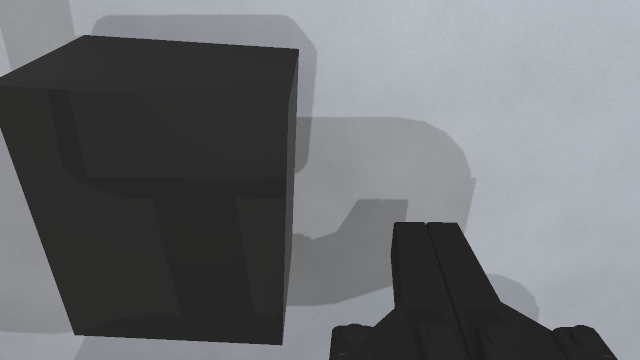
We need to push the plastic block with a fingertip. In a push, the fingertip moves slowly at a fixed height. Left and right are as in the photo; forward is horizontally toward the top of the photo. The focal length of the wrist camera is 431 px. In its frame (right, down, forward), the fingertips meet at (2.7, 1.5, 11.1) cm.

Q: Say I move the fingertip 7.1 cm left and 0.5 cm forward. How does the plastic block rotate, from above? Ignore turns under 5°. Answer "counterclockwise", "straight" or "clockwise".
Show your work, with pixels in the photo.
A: The push goes from (423, 239) to (146, 222).
In the photo, it goes mostly left.
The center of mass is at (185, 193). Projected to the push's height, it's at (170, 224).
The push's line passes through the center of mass.
Pushing left, through the center of mass, slides it with almost no turn.
Answer: straight

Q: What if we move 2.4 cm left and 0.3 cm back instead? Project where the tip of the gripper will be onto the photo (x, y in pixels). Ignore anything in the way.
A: (330, 248)
